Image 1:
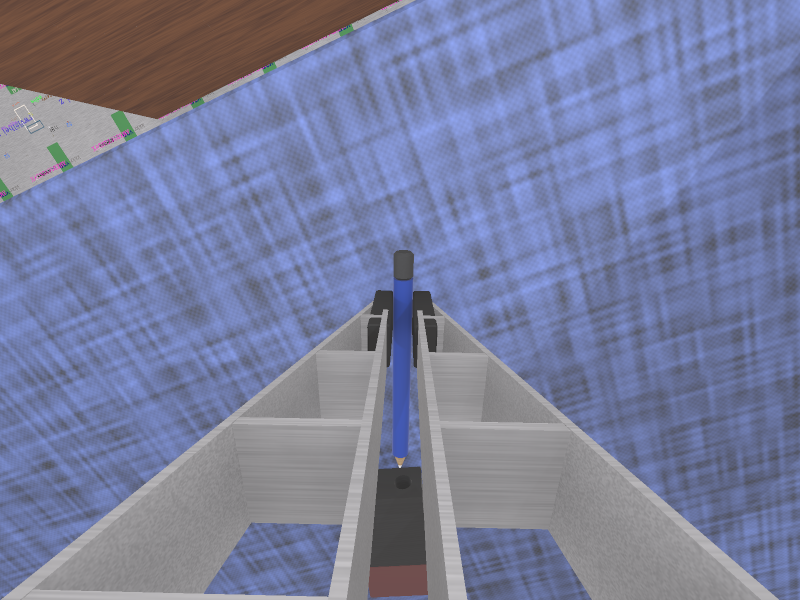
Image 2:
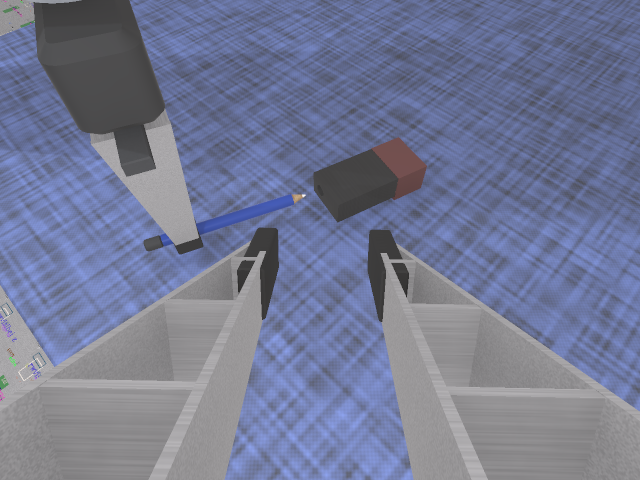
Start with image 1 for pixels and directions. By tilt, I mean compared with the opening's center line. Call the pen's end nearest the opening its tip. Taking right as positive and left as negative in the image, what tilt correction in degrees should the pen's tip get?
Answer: 6°

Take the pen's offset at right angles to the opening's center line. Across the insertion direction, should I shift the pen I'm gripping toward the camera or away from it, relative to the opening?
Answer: I should shift it away from the camera.

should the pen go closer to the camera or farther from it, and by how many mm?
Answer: farther from the camera, 2 mm
